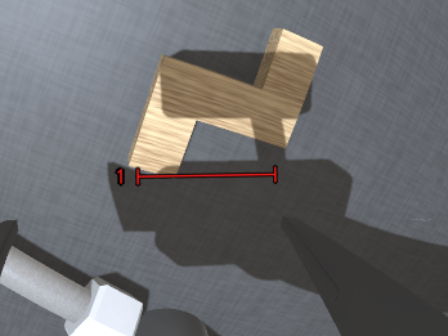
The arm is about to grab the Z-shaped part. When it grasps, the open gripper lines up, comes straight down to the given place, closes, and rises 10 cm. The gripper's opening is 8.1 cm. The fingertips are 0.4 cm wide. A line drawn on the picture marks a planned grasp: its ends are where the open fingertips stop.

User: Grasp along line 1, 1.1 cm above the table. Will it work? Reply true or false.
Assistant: false
